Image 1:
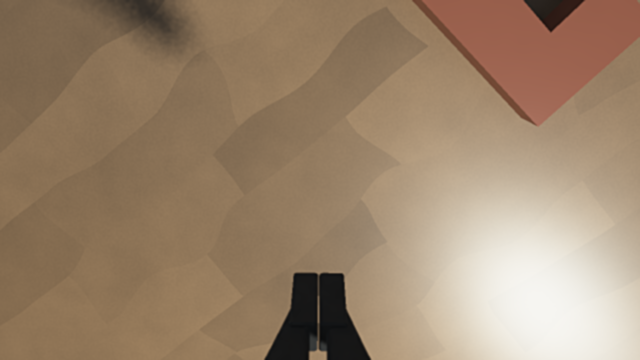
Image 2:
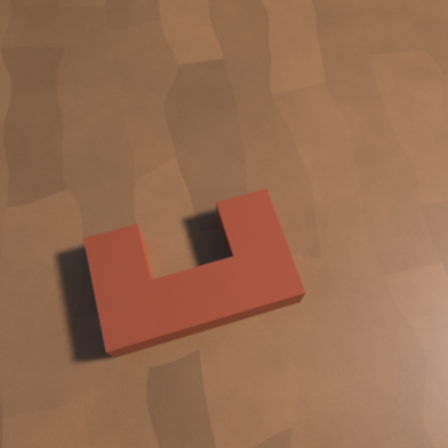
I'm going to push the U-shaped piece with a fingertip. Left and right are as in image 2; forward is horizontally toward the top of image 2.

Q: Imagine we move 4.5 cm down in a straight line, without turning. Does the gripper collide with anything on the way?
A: No.
